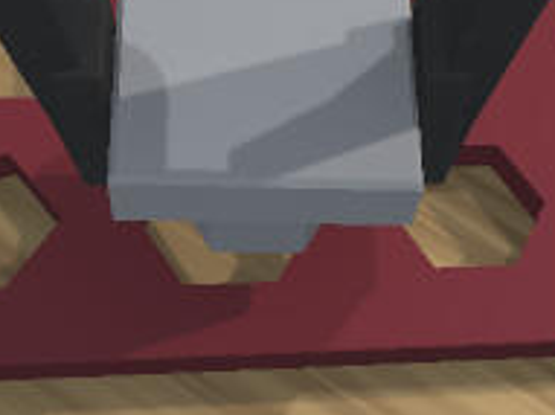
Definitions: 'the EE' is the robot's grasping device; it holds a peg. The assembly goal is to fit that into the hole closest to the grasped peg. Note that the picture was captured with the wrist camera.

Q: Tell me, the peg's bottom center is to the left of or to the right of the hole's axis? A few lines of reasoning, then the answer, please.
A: Bottom at (256, 186), hole at (227, 212)
Gap along the axis ≈ 9.7 mm
Pushed straight in, it lands at (255, 213)
Its miss has a component of 28.2 px to the right
Scale that way ≈ 5.41 px/mm
Offset = 28.2 / 5.41 = 5.2 mm
So: Right

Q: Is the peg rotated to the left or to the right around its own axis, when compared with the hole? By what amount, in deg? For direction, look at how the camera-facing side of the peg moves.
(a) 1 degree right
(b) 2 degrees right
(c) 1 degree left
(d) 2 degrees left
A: d

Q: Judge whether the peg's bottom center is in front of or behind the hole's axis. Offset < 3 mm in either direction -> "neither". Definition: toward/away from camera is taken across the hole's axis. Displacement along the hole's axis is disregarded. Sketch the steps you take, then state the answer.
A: Bottom at (256, 186), hole at (227, 212)
Gap along the axis ≈ 9.7 mm
Pushed straight in, it lands at (255, 213)
Its miss has a component of 1.2 px toward the viewer
Scale that way ≈ 4.75 px/mm
Offset = 1.2 / 4.75 = 0.3 mm
So: neither

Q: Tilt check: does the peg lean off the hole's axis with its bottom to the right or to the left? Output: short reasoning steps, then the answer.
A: Bottom at (256, 186)
30 mm back along its center line: (263, 87)
If it were straight, that would be at (257, 87)
The difference has a component of 6.7 px to the right
At about 6.53 px/mm, that's 6.7 / 6.53 = 1.0 mm
Its rear end leans asin(1.0 / 30) = 2° that way, so its bottom points to the left
So: Left
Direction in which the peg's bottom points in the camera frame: [-0.09, 0.39, 0.91]
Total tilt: 2 degrees
